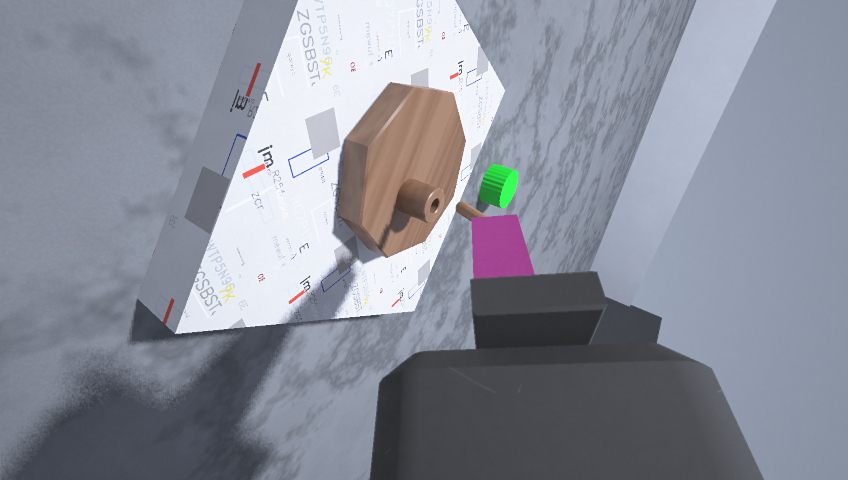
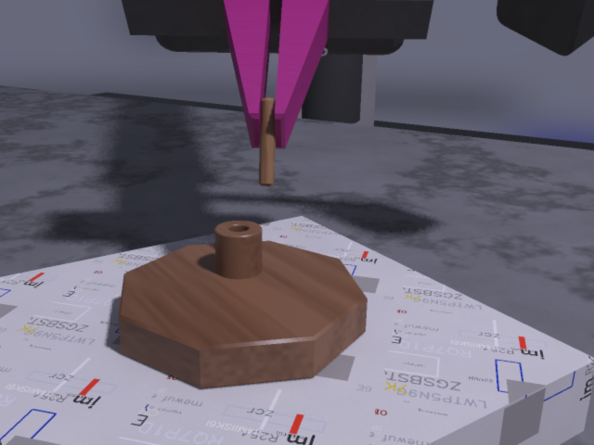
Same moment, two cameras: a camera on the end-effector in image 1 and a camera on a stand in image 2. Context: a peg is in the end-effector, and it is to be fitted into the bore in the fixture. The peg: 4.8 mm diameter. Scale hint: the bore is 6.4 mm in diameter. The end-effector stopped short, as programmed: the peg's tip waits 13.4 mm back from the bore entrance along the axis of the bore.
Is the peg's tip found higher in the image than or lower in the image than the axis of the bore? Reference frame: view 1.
higher

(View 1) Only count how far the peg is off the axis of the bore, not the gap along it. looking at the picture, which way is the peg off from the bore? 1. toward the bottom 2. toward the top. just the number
2

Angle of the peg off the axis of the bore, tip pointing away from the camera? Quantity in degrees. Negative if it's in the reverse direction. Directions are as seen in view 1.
9

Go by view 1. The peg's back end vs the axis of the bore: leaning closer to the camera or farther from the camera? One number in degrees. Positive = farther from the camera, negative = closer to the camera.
-9
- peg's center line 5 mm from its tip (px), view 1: [468, 211]
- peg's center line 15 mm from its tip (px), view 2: [267, 137]
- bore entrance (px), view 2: [238, 227]

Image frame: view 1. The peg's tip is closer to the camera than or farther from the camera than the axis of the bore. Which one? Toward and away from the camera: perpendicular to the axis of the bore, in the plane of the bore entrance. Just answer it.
closer
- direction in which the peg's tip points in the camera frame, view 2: [-0.03, 1.00, 0.08]
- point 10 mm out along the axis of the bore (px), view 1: [455, 214]
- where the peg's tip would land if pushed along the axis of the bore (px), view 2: [266, 226]
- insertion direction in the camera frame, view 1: [-0.81, -0.36, 0.46]
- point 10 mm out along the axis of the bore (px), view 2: [238, 197]
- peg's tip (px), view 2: [266, 185]

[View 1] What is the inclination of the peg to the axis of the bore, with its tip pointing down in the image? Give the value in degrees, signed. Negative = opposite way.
-11

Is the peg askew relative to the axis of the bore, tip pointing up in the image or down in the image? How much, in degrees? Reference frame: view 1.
11 degrees up
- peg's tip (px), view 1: [458, 205]
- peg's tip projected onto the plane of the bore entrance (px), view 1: [429, 194]
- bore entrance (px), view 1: [435, 206]

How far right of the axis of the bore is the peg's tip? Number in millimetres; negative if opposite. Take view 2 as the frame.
8.8

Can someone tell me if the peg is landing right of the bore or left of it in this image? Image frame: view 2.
It's landing right of it.
